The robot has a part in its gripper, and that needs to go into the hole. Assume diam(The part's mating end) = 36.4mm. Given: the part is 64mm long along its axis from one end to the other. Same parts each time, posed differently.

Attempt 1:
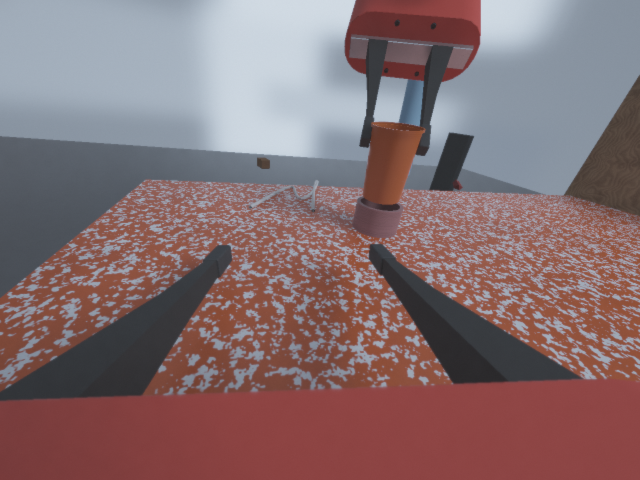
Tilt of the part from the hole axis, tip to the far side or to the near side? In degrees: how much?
far side, 6°
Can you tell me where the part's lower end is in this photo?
(380, 196)
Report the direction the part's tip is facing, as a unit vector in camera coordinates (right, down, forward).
[-0.07, 0.81, 0.58]

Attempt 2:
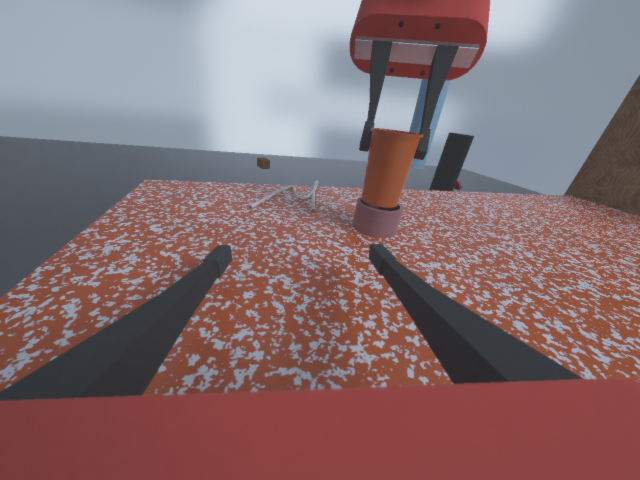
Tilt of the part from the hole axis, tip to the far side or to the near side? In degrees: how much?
0°
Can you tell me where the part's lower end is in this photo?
(379, 201)
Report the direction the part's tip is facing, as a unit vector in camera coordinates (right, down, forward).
[-0.11, 0.86, 0.50]

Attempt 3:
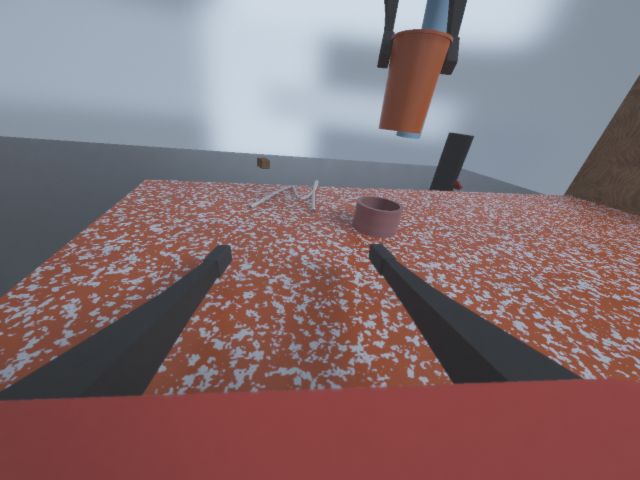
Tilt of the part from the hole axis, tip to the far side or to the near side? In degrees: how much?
near side, 2°
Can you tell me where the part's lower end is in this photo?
(398, 131)
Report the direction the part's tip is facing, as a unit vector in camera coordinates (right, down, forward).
[-0.11, 0.88, 0.47]
